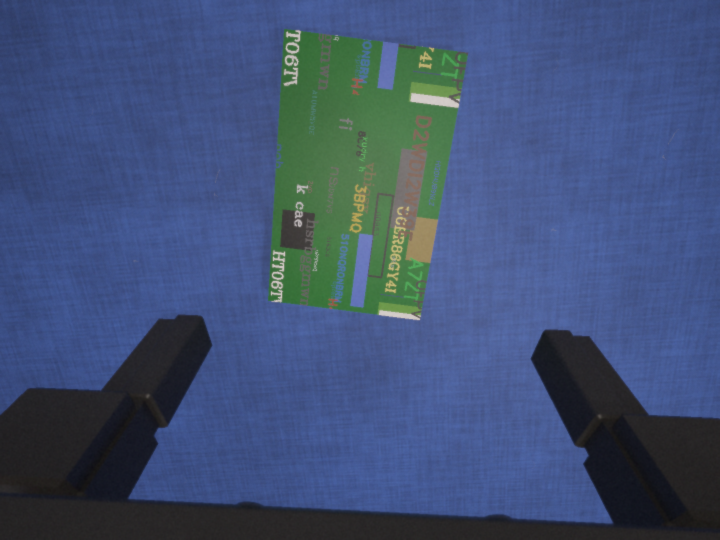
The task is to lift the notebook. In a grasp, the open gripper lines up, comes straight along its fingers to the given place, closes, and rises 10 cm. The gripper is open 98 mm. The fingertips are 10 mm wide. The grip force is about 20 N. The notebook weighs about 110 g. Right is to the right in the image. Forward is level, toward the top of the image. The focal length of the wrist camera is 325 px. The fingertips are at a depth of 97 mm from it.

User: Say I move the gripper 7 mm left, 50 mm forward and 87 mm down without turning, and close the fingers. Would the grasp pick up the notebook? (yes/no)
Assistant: yes
